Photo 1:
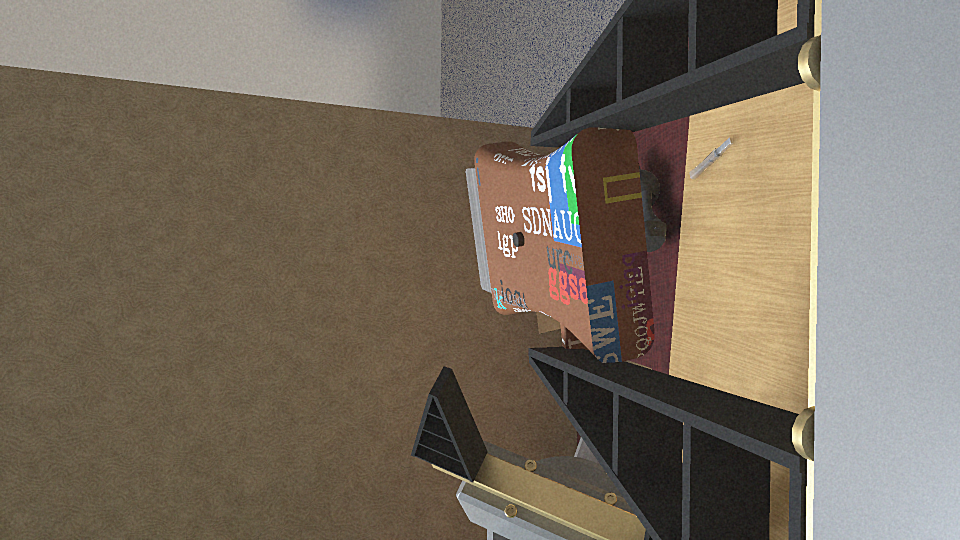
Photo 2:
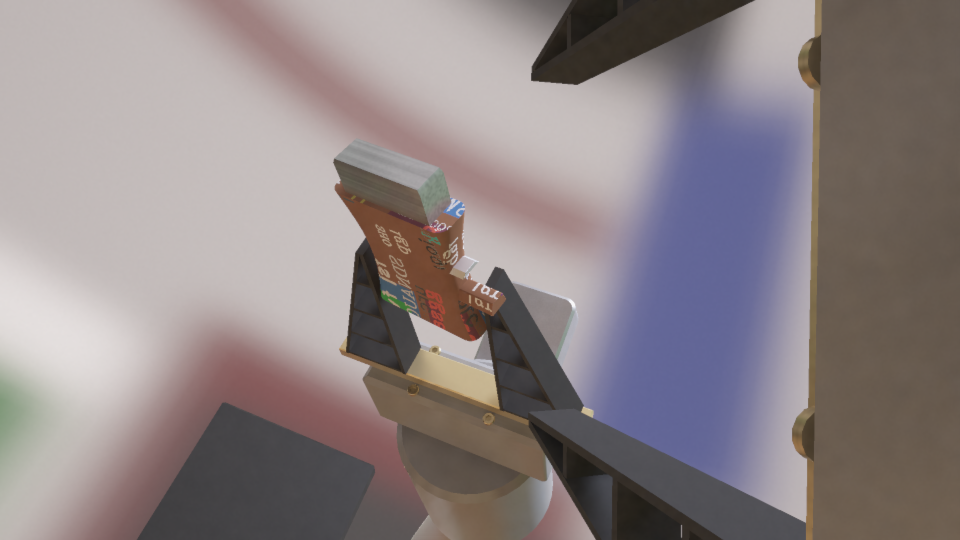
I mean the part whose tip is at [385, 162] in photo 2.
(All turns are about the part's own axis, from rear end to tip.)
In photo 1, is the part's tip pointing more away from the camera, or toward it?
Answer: Away
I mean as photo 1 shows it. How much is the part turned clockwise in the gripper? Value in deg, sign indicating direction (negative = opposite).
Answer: -10
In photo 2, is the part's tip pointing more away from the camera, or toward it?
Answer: Toward
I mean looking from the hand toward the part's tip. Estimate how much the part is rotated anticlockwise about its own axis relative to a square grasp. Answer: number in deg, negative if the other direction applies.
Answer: 10
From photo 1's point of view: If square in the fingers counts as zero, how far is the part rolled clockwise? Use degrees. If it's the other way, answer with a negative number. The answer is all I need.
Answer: -10
